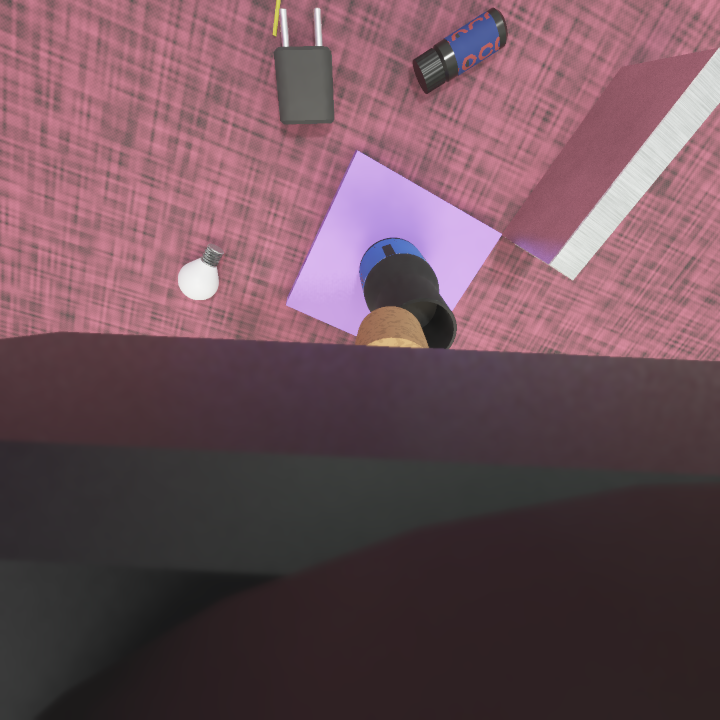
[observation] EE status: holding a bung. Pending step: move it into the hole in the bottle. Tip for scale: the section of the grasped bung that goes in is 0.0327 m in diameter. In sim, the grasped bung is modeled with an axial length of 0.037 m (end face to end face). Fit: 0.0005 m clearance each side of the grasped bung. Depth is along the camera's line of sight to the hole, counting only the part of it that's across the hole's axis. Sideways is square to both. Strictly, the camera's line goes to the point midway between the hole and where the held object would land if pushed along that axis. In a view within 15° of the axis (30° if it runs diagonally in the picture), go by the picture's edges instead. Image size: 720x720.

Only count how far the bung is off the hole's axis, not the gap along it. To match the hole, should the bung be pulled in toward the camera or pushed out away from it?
Pushed out

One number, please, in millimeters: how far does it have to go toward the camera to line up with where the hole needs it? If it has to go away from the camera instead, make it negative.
-11 mm

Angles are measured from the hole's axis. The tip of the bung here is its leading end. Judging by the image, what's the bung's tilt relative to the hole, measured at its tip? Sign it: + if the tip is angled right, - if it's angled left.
5.9°

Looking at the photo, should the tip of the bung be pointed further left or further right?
It should be pointed further left.

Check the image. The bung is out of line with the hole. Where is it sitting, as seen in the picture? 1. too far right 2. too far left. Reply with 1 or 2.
2

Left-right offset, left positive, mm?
15 mm
